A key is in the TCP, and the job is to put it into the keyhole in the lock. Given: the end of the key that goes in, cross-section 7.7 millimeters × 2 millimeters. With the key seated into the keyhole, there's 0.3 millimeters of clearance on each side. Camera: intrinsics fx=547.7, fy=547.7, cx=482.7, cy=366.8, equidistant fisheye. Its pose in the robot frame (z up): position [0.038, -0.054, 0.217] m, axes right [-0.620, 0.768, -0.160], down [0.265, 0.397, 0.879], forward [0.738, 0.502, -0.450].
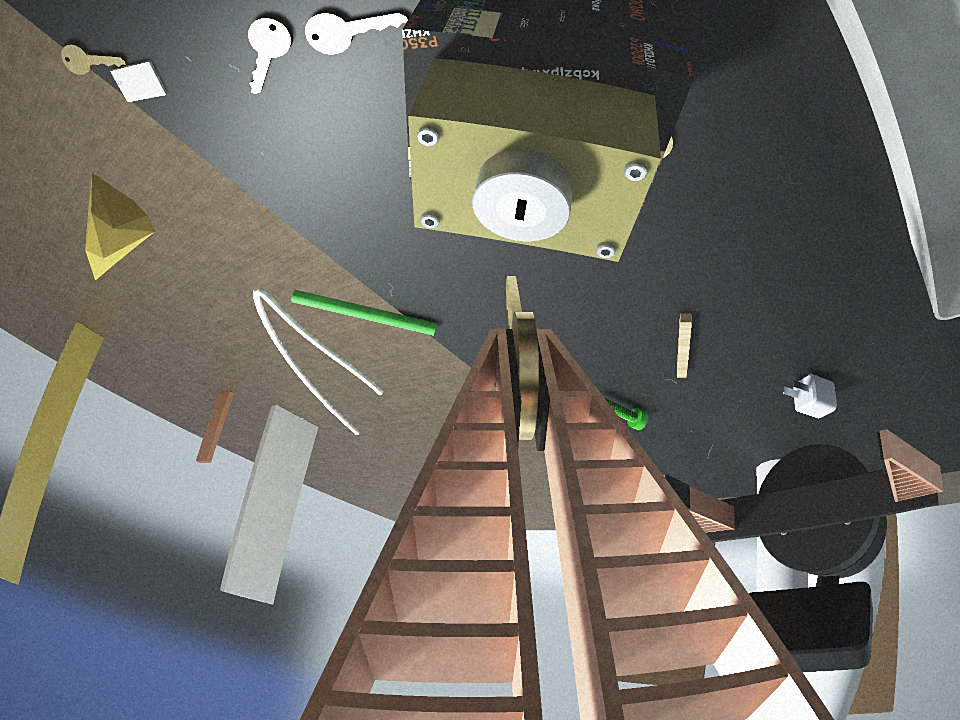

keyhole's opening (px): (520, 209)
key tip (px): (510, 286)
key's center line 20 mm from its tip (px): (515, 325)
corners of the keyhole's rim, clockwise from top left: (517, 198), (527, 200), (523, 220), (514, 219)
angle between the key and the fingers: 0 deg
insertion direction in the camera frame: [0.16, -0.88, 0.45]
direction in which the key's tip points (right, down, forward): [-0.01, -0.54, 0.84]
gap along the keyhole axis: 27.6 mm
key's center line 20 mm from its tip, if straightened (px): (497, 359)
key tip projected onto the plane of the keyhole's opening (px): (523, 204)
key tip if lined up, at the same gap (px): (507, 291)
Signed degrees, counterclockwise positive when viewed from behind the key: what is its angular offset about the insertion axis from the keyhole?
+5
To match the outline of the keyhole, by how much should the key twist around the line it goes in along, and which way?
Clockwise, 5°.
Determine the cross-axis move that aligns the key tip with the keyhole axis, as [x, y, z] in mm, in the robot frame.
[2.3, 1.0, 0.0]
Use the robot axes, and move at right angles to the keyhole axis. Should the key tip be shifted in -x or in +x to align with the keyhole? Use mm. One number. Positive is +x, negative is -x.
2.3
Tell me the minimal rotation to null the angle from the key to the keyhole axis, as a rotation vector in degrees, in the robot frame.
[-12, 29, 0]
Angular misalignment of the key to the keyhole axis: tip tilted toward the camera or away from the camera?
away
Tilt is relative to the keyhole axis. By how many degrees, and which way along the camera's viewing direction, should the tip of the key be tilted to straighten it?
31° toward the camera
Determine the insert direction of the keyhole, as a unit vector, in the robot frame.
[0.00, 0.00, -1.00]
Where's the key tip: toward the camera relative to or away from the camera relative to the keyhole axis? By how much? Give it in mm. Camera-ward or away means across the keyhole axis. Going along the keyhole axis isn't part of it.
2.5 mm toward
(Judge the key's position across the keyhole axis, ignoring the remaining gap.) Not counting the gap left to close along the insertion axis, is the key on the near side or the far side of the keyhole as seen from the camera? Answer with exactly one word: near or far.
near
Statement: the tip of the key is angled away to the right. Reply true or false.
false
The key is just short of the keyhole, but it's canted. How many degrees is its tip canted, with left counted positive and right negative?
+7°
